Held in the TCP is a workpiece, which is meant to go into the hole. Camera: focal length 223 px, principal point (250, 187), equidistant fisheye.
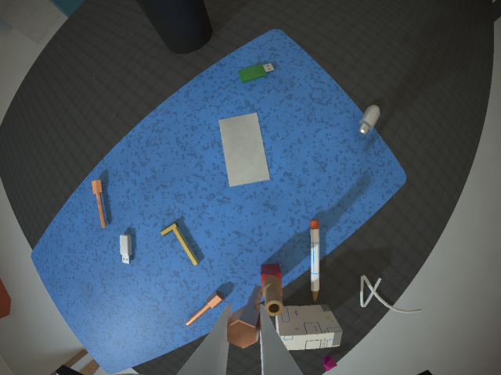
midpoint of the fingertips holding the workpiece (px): (245, 311)
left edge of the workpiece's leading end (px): (253, 290)
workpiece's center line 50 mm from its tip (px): (247, 318)
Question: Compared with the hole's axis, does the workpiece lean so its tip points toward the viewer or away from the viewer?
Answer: away
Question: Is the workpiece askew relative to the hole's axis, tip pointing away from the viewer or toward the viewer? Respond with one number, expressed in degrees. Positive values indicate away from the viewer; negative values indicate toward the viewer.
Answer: +4.8
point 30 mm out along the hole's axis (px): (275, 327)
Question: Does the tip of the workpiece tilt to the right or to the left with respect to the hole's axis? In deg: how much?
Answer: right, 5.2 degrees
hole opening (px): (274, 308)
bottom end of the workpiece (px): (258, 290)
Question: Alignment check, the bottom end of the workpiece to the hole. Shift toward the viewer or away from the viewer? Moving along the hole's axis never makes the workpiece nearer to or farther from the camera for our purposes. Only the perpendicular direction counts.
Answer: away
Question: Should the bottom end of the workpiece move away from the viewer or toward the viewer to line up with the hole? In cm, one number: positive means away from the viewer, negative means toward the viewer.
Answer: +2.22
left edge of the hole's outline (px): (268, 308)
